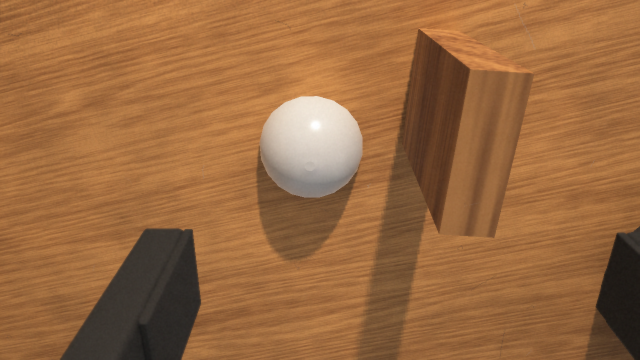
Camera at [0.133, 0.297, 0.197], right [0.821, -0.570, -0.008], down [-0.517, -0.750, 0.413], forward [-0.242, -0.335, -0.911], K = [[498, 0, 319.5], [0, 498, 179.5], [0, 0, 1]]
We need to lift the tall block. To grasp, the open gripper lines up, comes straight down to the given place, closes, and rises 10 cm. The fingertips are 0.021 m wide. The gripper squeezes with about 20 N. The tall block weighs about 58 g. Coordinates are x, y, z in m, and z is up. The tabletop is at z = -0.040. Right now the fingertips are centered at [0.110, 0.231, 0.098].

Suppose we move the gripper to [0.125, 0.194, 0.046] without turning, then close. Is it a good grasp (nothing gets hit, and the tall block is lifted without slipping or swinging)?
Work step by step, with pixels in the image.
Open fingertips: [333, 234] and [609, 236]
Their height above the table: 0.086 m
Way in: clear.
The fingers overlap it by 0.003 m from their tips.
Width at the pads: 0.018 m
Once gripped, the pads press on it head-on.
Weight: about 58 g
Center of mass: [450, 117], 0.025 m horizontally from the middle of where it's gripped
The pads can hold that.
Answer: Yes.
